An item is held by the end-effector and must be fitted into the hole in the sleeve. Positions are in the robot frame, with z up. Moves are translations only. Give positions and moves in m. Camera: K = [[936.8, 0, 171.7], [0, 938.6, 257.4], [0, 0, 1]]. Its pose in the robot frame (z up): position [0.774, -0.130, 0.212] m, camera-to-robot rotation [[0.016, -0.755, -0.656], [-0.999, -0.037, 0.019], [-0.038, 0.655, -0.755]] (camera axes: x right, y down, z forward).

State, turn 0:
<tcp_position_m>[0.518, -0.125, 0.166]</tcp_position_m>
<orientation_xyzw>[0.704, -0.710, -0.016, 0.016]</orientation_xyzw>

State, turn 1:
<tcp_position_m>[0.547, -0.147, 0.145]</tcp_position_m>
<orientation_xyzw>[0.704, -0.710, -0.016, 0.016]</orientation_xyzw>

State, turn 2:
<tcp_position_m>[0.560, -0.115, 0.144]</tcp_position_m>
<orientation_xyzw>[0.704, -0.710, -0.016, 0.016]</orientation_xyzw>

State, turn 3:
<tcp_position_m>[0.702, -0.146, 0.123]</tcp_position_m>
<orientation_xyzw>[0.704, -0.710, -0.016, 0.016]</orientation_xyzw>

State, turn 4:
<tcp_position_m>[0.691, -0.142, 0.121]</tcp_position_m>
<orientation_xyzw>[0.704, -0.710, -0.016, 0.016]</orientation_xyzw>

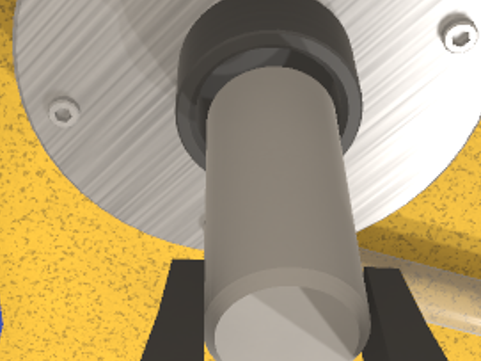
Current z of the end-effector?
0.121 m
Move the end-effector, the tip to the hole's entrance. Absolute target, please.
[0.690, -0.142, 0.119]
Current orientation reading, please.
[0.704, -0.710, -0.016, 0.016]
